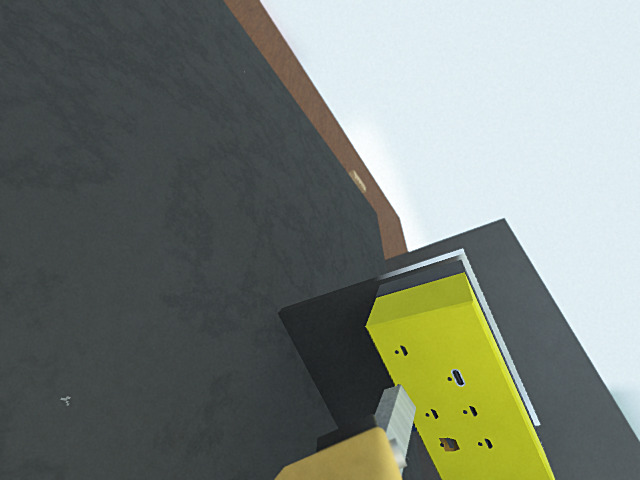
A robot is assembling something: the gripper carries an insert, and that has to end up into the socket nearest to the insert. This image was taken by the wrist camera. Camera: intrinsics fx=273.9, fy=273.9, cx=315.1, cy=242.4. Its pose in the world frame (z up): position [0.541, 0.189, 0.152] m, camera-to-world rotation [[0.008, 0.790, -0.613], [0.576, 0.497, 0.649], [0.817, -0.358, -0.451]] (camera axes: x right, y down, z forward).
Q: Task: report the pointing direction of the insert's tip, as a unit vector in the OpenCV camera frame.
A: [0.47, -0.20, 0.86]
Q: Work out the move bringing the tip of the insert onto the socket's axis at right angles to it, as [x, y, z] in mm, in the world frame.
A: [0.0, 0.1, -1.5]
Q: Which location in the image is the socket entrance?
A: x=404, y=350
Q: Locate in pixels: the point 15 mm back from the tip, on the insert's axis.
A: x=394, y=416
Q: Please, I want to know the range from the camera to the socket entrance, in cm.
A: 15.4 cm
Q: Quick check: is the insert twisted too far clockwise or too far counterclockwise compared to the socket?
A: counterclockwise
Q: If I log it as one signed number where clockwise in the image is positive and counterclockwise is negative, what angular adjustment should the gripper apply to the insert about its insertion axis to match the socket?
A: 12°
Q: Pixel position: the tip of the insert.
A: x=402, y=389
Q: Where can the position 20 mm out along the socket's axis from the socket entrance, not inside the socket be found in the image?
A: x=400, y=379
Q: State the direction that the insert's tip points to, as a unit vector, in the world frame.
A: [-0.68, 0.73, 0.07]
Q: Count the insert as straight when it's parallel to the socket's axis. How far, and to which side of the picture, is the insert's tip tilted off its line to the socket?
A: 7° to the right
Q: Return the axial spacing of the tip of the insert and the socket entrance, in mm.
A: 26.0
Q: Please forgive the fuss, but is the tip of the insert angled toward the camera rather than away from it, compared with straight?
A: No
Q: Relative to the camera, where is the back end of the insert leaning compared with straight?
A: Toward the camera
